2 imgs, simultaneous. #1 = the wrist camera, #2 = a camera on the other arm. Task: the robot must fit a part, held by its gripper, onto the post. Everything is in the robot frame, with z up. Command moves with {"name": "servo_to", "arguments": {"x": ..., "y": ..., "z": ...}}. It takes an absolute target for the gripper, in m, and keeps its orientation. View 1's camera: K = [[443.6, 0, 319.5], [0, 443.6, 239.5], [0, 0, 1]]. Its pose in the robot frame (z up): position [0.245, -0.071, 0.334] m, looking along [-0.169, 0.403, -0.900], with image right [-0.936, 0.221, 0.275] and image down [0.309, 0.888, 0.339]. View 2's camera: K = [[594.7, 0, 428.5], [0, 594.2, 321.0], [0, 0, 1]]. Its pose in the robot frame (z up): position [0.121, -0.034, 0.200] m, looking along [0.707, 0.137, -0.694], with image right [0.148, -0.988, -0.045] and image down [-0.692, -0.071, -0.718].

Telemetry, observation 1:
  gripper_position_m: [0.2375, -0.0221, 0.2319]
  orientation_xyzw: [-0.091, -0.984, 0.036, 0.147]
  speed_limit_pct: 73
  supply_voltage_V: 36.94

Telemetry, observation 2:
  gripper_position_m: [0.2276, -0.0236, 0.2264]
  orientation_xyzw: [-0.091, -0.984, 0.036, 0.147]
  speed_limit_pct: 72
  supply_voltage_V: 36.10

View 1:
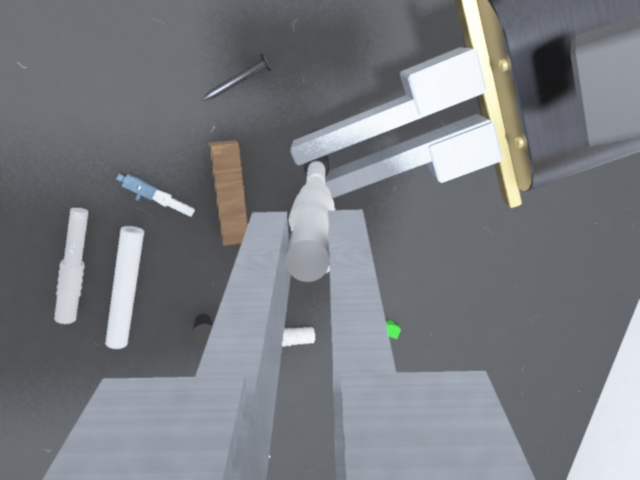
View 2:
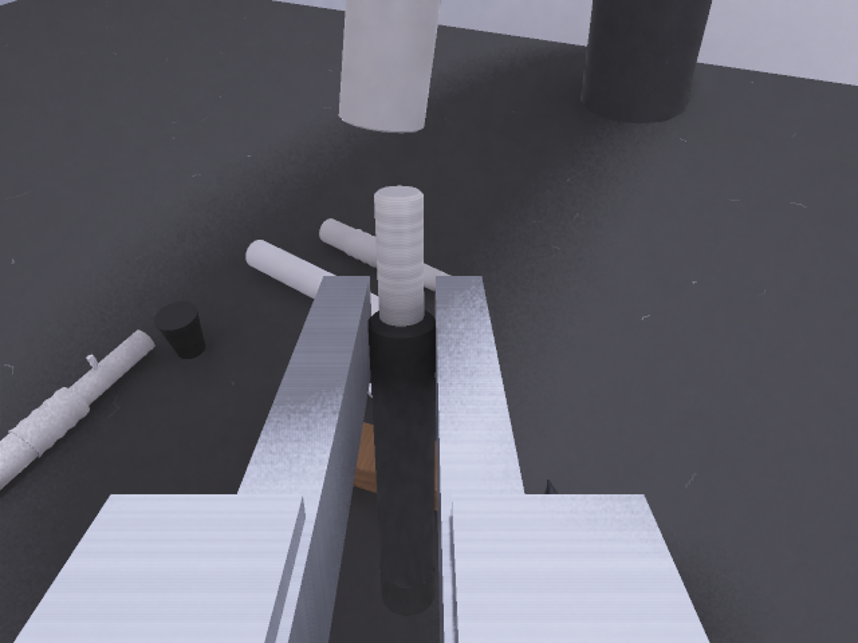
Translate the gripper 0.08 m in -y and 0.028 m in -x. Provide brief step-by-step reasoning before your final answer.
Now at [0.2276, -0.0236, 0.2264]
Move by [-0.0280, -0.0800, 0.0000]
x: 0.2276 - 0.0280 = 0.1996
y: -0.0236 - 0.0800 = -0.1036
z: 0.2264 + 0.0000 = 0.2264
=> {"name": "servo_to", "arguments": {"x": 0.1996, "y": -0.1036, "z": 0.2264}}
